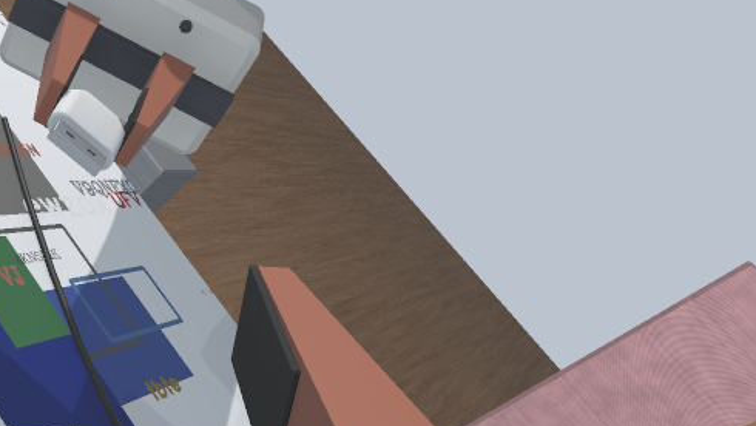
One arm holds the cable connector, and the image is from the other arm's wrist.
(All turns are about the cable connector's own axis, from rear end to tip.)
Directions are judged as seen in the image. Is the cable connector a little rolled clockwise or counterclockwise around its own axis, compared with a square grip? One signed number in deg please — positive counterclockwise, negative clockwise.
-13.2
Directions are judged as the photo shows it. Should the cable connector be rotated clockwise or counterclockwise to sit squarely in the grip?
Counterclockwise
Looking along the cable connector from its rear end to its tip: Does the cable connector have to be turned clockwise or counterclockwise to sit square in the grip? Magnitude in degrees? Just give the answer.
Clockwise, 13.2°
